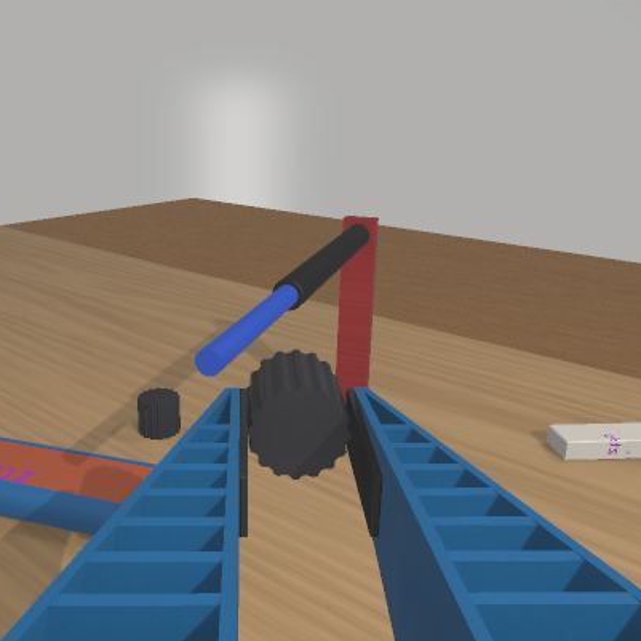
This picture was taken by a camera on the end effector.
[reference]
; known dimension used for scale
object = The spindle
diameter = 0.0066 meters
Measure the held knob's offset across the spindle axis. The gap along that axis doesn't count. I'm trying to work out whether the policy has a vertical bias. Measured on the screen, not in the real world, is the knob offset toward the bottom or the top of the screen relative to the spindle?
Bottom
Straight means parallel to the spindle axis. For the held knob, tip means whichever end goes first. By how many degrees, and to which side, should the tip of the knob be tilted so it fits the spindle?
21° to the right
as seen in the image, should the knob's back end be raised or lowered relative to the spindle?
it should be raised.
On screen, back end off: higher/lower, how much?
Lower, 3°
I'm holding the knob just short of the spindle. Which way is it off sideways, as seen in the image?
Right.
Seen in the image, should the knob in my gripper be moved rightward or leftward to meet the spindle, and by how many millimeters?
Leftward, 22 mm
